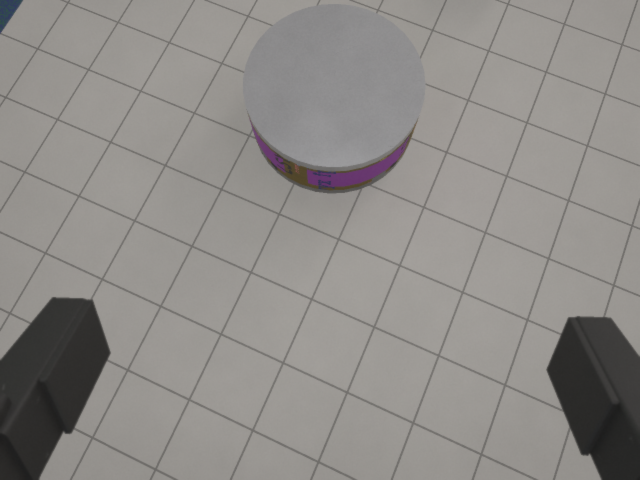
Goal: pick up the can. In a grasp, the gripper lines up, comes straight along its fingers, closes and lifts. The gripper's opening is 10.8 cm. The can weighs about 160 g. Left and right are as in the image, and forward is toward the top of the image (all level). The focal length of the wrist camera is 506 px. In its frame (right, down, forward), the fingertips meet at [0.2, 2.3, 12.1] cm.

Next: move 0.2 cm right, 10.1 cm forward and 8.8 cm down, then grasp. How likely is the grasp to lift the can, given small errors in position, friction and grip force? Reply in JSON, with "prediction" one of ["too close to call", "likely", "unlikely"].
{"prediction": "too close to call"}

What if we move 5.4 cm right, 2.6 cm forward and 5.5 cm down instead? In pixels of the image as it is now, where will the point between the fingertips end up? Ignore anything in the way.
[478, 270]

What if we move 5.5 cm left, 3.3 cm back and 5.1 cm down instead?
[156, 450]
